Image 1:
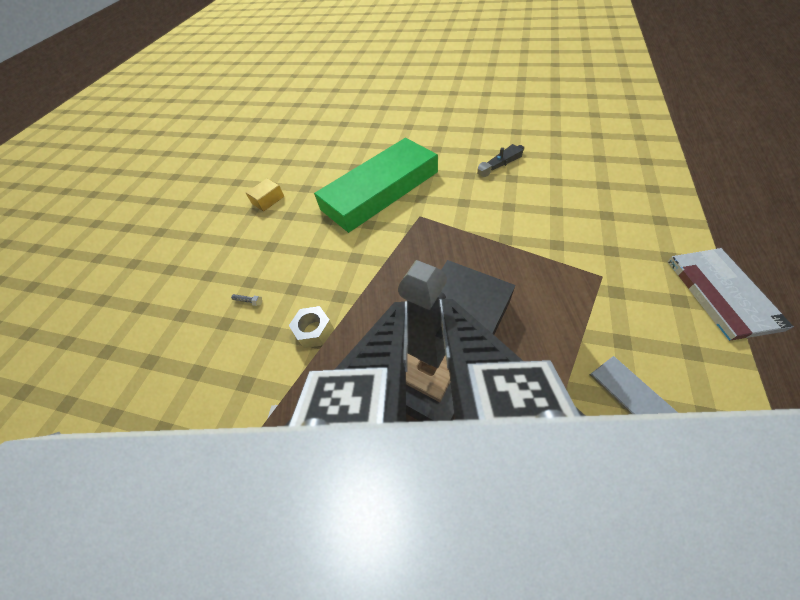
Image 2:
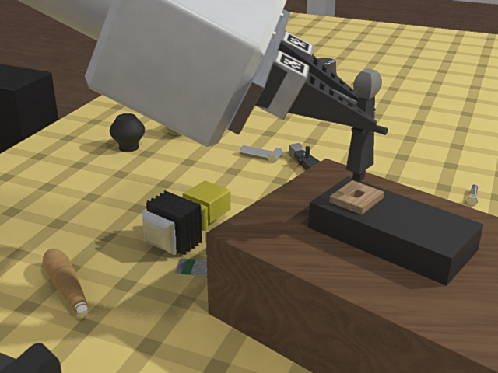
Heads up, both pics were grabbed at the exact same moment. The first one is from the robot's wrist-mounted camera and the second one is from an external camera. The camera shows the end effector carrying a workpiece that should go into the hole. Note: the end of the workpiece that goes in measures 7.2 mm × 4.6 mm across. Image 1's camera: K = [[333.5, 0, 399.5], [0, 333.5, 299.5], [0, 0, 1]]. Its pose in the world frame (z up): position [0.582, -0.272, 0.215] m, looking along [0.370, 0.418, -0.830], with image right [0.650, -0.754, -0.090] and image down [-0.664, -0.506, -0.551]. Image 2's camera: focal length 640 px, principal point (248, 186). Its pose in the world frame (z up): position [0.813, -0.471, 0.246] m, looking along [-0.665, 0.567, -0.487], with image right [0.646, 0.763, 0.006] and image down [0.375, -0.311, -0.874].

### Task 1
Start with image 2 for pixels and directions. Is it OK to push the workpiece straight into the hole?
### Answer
Yes. It's lined up and straight, so guide it straight in.
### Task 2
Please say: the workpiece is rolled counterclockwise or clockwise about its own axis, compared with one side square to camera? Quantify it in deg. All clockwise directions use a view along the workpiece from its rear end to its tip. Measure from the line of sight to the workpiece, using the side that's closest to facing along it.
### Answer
Can't tell exactly from this view: somewhere between 39° clockwise and 5° clockwise. I'd look again from closer, or from another side.
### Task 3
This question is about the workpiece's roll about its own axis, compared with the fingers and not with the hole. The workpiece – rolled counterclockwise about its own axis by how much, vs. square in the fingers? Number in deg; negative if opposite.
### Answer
-31
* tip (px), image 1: (426, 359)
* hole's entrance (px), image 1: (427, 367)
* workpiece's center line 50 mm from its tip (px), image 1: (422, 291)
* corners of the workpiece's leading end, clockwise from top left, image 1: (422, 352), (434, 358), (430, 366), (418, 359)
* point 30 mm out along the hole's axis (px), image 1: (425, 335)
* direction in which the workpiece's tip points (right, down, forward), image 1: [0.09, 0.55, 0.83]
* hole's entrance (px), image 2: (357, 193)
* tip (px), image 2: (358, 179)
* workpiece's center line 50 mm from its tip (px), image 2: (367, 90)
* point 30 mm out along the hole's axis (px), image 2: (362, 142)
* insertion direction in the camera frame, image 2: [-0.01, 0.87, 0.49]
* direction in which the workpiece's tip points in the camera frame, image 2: [0.00, 0.87, 0.49]
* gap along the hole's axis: 8.5 mm
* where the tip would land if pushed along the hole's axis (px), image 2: (357, 193)
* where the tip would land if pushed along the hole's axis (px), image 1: (427, 367)
